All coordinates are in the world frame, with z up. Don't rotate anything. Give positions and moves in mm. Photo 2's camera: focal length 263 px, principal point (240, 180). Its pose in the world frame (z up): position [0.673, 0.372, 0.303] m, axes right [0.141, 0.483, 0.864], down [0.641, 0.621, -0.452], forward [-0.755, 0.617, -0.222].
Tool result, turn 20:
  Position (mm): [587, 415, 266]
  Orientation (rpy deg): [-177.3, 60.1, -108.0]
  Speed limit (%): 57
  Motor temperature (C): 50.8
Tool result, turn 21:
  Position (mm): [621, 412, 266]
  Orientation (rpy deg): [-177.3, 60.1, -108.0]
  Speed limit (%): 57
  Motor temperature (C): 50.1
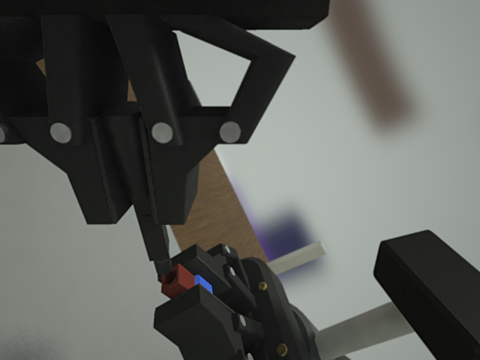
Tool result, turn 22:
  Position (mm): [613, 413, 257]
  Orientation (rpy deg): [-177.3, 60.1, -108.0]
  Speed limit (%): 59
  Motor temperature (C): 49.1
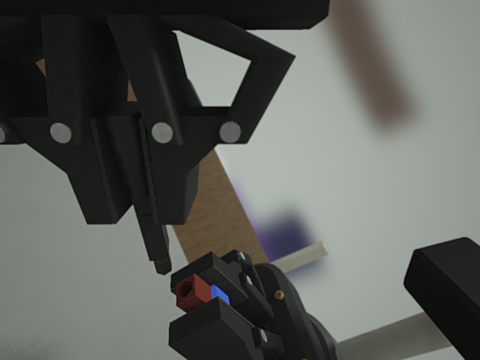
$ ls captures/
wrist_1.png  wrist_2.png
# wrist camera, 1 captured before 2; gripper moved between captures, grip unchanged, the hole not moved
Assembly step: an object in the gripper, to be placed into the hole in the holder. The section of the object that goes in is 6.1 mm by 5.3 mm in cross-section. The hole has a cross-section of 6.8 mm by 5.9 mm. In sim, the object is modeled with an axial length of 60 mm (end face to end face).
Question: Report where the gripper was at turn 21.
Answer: [621, 412, 266]
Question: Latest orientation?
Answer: [-177.3, 60.1, -108.0]
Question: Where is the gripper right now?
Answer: [613, 413, 257]
